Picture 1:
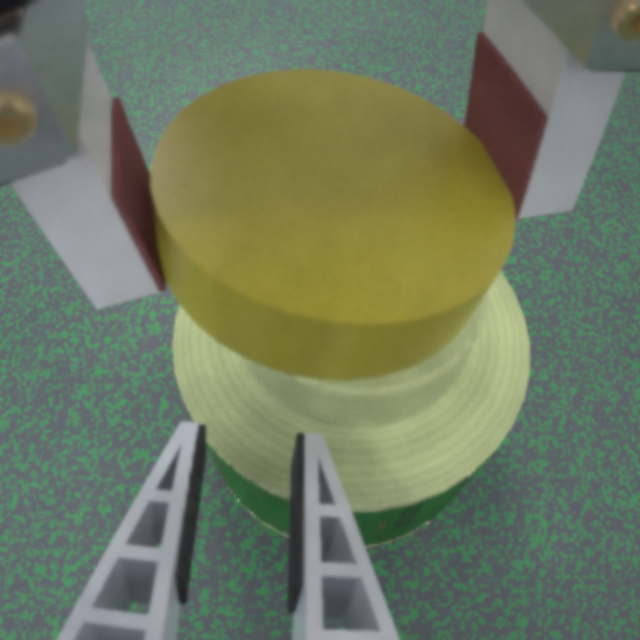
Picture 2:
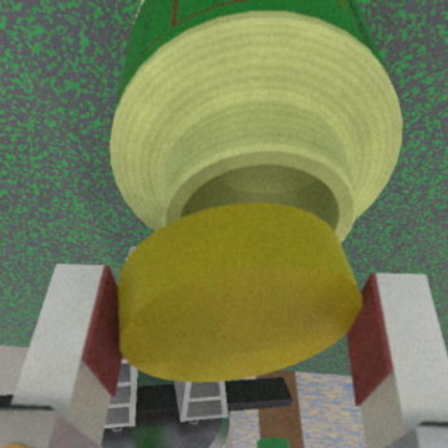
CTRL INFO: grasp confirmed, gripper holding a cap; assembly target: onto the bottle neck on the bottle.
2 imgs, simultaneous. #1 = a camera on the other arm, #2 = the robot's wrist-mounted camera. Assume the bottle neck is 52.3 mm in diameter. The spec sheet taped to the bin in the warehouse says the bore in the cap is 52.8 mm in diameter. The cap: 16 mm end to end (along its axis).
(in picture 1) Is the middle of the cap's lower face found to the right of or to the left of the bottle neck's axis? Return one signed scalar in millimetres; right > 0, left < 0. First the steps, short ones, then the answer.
Leading end at (324, 235), bottle neck at (360, 273)
Gap along the axis ≈ 16.2 mm
Pushed straight on, it lands at (323, 288)
Its miss has a component of 35.1 px left
Scale that way ≈ 5.11 px/mm
Offset = 35.1 / 5.11 = 6.9 mm
Answer: -6.9

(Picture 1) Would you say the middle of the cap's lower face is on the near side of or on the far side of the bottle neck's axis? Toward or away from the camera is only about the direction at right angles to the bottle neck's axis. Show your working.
Picture 1: leading end at (324, 235), bottle neck at (360, 273)
Picture 2: leading end at (231, 282), bottle neck at (258, 227)
Let g be the gap along the axis, d the offset away from picture 1's camera, and s the offset to the right in picture 1
s ≈ -6.9 mm
In picture 1 it looks 5.9 mm out along the axis: 0.6 g + 0.8 d + 0.04 s = 5.9
In picture 2 it looks 13.1 mm out along the axis: 0.75 g - 0.6 d + 0.26 s = 13.1
Solving: g = 16.3 mm, d = -4.5 mm
Answer: near side

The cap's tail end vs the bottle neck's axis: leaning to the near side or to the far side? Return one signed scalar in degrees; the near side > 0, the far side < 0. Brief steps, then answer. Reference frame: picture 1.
If it were straight, the cap would be seen about 40° from end-on
It's seen about 43° from end-on
Its tail end leans 43 - 40 = 3° to the far side, so its leading end points to the near side
Answer: -3

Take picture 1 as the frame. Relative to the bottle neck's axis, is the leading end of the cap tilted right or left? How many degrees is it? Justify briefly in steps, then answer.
Leading end at (324, 235)
10 mm back along its center line: (334, 194)
If it were straight, that would be at (325, 195)
The difference has a component of 8.7 px right
At about 6.35 px/mm, that's 8.7 / 6.35 = 1.4 mm
Its tail end leans asin(1.4 / 10) = 8° that way, so its leading end points left
Answer: 8 deg left
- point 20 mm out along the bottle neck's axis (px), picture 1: (367, 204)
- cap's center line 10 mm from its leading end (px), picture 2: (238, 316)
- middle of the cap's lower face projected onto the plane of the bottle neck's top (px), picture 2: (229, 234)

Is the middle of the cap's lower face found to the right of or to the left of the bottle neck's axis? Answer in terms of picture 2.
left
